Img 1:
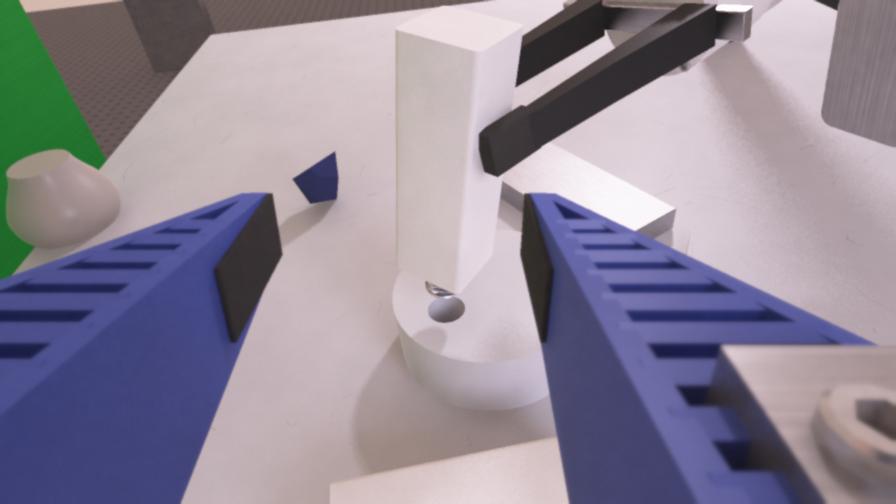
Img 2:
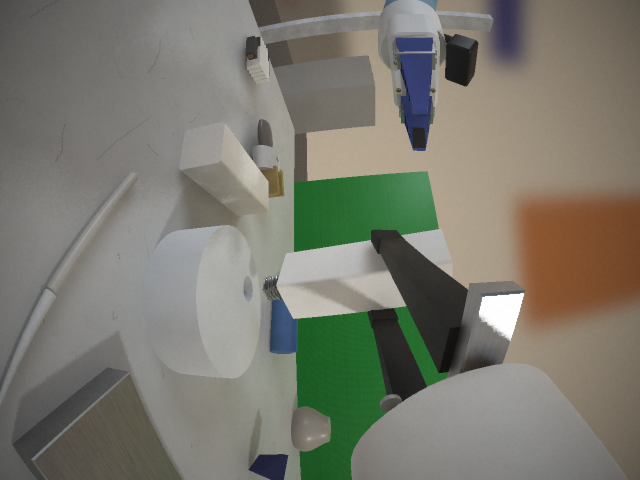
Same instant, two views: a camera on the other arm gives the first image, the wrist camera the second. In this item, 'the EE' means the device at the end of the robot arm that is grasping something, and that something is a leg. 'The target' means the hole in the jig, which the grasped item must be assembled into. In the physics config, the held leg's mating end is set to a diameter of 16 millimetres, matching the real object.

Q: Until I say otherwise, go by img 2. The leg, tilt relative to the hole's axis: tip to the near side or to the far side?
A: far side
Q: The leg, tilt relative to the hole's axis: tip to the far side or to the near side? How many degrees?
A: far side, 8°
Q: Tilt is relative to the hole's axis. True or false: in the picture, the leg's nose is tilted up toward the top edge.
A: False
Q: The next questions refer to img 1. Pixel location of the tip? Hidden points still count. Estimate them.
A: x=442, y=287
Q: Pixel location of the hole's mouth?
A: x=446, y=309
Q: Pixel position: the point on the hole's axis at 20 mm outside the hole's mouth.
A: x=441, y=276
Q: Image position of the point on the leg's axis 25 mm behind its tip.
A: x=445, y=243
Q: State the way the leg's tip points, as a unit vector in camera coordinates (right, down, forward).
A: [-0.06, 0.76, 0.65]
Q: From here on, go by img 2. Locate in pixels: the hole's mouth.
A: x=248, y=288
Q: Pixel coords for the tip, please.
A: x=267, y=288
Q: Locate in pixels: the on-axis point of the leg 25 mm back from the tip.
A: x=303, y=284
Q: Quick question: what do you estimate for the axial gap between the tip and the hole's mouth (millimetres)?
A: 13 mm
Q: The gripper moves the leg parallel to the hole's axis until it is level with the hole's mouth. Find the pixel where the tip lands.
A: x=248, y=289
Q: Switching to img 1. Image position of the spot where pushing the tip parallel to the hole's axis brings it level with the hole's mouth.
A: x=445, y=308
